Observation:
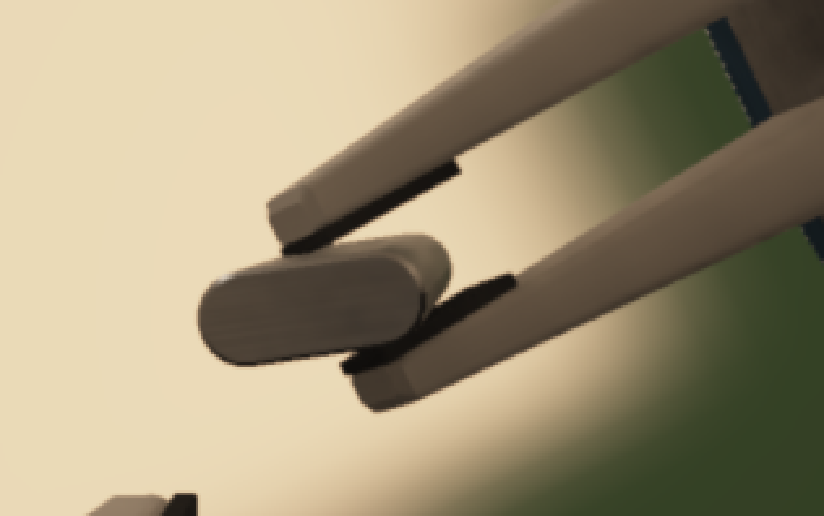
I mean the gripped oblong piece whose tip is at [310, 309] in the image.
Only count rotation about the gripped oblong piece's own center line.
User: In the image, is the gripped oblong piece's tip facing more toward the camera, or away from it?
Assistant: toward
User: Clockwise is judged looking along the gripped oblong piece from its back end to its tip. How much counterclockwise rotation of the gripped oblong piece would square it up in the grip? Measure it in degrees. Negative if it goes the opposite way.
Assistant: -17.9
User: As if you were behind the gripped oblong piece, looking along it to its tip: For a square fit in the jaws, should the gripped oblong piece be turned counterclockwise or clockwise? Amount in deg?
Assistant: clockwise, 17.9 degrees
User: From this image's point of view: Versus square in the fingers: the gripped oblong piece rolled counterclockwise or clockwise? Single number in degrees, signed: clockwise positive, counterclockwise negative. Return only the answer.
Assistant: 17.9
